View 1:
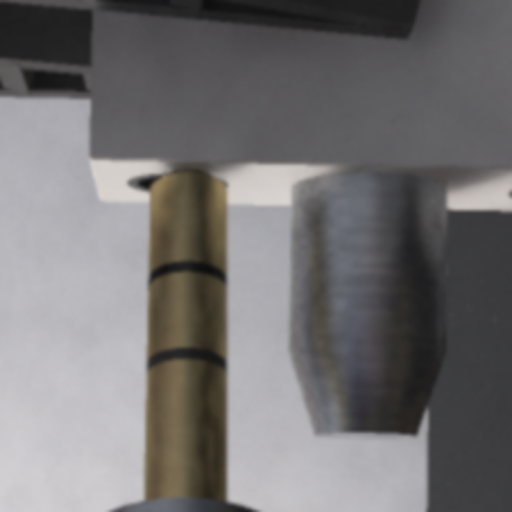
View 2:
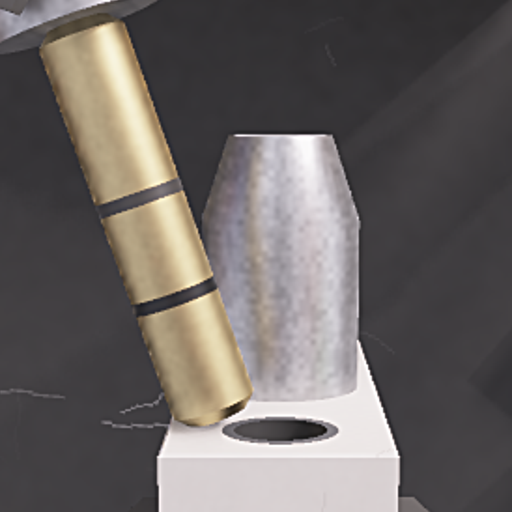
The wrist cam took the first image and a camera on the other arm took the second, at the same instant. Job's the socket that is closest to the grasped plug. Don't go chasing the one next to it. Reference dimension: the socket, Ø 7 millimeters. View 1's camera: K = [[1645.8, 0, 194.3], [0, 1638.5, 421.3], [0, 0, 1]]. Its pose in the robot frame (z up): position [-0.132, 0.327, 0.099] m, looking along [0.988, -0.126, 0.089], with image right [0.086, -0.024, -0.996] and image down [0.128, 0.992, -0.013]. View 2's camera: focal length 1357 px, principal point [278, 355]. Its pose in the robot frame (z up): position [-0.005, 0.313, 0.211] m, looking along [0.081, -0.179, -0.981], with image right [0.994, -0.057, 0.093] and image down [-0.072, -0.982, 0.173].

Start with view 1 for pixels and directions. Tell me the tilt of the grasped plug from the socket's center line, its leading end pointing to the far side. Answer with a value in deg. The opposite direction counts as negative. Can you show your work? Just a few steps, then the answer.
If it were straight, the grasped plug would be seen about 78° from end-on
It's seen about 59° from end-on
Its tail end leans 78 - 59 = 19° to the near side, so its leading end points to the far side
Answer: 19
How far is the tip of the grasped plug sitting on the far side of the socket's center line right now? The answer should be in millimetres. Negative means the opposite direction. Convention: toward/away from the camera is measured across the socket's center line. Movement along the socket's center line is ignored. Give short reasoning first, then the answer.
View 1: leading end at [188, 182], socket at [177, 184]
View 2: leading end at [217, 415], socket at [280, 430]
Let g be the gap along the axis, d the offset away from view 1's camera, and s the offset to the right in view 1
s ≈ 0.9 mm
In view 1 it looks -0.1 mm out along the axis: 0.98 g + 0.21 d = -0.1
In view 2 it looks -4.7 mm across the axis (right is positive): 1.0 d + 0.01 s = -4.7
Solving: g = 0.9 mm, d = -4.7 mm
Answer: -4.7
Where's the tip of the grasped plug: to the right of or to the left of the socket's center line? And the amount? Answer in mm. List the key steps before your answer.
Leading end at [188, 182], socket at [177, 184]
Gap along the axis ≈ 0.9 mm
Pushed straight in, it lands at [189, 172]
Its miss has a component of 11.0 px right
Scale that way ≈ 12.01 px/mm
Offset = 11.0 / 12.01 = 0.9 mm
Answer: 0.9 mm right
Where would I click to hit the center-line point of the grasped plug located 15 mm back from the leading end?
[187, 347]
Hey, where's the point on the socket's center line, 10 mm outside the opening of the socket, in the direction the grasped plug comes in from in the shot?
[175, 300]
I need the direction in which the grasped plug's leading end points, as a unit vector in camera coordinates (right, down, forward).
[0.01, -0.92, 0.39]
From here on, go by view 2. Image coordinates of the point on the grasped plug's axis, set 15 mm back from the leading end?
[148, 224]
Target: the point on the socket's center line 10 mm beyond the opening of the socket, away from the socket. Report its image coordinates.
[280, 295]
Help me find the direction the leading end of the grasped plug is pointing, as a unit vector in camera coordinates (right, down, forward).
[0.33, 0.93, 0.16]
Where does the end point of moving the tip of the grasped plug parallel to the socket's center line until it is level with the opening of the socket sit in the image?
[217, 427]
